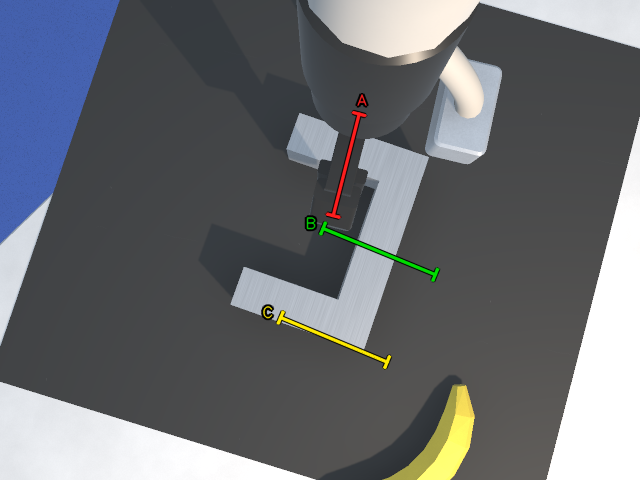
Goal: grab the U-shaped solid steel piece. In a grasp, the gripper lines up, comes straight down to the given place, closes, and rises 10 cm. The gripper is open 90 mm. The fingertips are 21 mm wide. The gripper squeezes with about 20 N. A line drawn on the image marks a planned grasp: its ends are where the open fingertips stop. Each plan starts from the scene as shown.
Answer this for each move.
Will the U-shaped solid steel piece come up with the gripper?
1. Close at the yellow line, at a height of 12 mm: No.
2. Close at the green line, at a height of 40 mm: No.
